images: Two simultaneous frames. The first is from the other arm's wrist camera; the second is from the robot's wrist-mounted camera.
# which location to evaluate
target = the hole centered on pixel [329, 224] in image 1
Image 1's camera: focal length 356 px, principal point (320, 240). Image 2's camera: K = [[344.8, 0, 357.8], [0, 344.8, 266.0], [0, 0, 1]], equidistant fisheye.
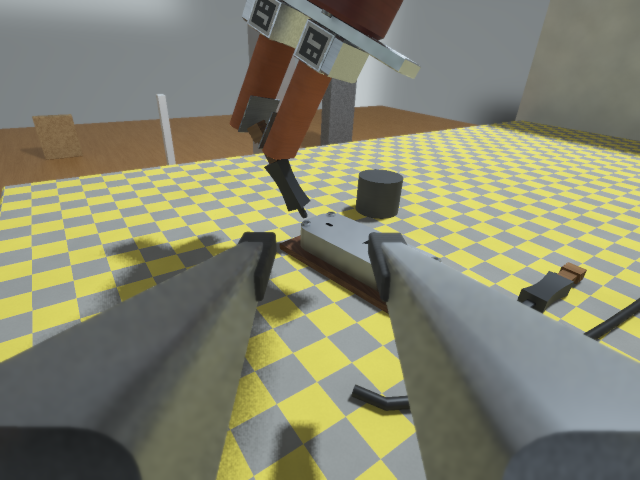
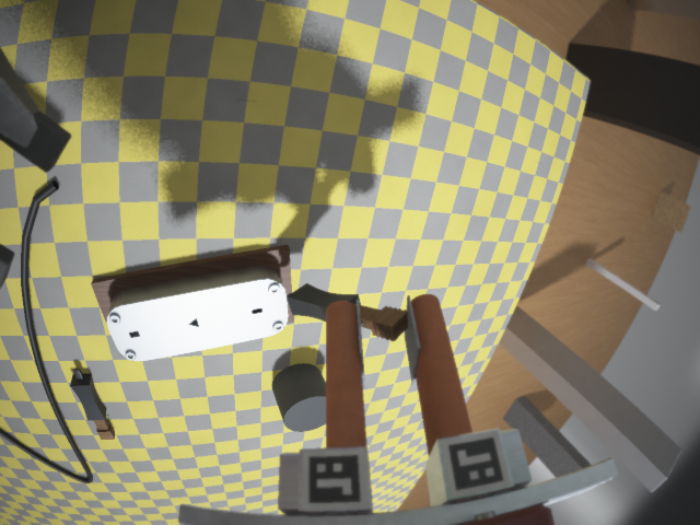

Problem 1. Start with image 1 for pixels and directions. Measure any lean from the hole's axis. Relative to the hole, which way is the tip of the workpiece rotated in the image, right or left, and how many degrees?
Right, 29 degrees
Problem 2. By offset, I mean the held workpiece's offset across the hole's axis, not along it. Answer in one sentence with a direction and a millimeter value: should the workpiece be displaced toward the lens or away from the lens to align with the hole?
It should be displaced 7 mm toward the lens.
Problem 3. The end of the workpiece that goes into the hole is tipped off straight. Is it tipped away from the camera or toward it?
toward
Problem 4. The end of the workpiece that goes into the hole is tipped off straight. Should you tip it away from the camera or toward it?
away
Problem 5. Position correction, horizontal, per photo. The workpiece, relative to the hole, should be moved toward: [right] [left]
Right
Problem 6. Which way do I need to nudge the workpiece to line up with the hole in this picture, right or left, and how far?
Right, 15 mm
